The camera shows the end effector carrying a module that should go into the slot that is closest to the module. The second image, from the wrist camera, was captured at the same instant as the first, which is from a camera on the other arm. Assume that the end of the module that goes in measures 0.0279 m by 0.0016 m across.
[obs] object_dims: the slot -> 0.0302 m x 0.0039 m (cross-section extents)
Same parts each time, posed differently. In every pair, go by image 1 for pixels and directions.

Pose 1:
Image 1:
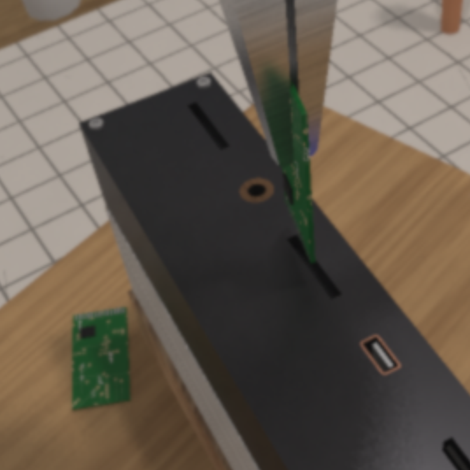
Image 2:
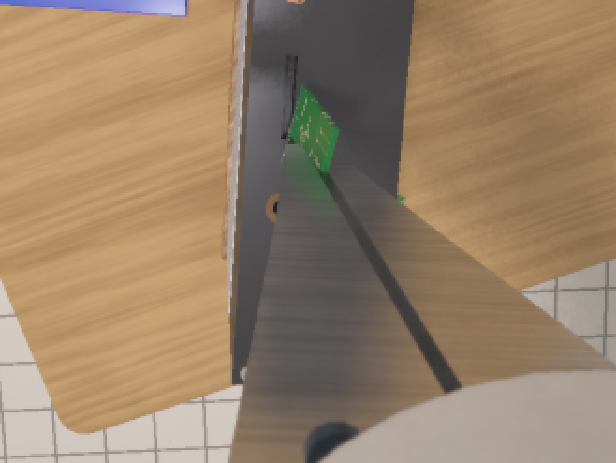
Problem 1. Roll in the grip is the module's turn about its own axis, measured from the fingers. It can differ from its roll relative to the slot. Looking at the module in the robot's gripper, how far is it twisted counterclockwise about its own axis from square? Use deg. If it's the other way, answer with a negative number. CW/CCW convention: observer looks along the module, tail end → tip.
-11

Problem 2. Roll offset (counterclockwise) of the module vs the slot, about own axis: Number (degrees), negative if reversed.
-11

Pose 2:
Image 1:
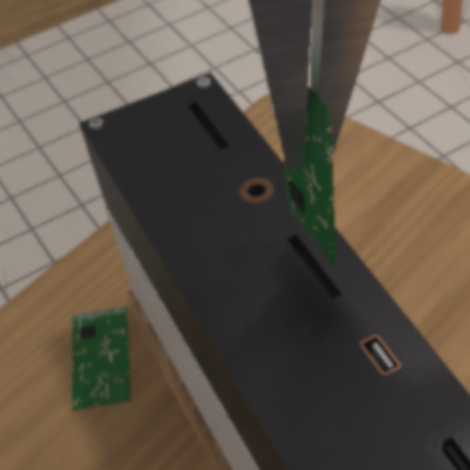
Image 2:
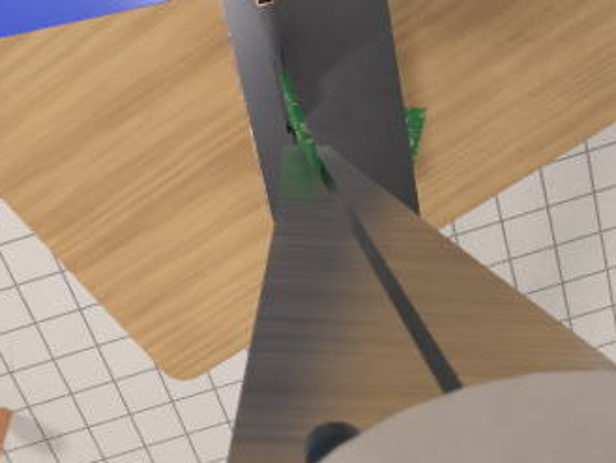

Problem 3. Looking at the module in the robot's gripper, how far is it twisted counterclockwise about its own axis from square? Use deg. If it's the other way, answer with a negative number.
16

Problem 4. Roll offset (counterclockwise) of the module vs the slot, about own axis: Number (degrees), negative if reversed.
0
